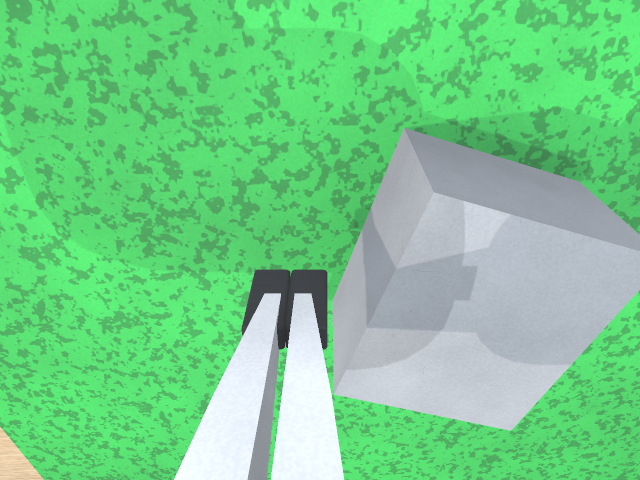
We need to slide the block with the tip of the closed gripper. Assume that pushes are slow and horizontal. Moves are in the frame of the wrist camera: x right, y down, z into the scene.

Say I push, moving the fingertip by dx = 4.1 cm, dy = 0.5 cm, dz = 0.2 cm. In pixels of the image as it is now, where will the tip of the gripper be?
(431, 295)

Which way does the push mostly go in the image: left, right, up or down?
right

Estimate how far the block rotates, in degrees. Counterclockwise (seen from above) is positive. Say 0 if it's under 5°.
0

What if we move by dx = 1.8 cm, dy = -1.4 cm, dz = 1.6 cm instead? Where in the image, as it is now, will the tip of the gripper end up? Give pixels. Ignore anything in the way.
(348, 233)

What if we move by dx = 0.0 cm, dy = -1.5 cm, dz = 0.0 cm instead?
(291, 227)
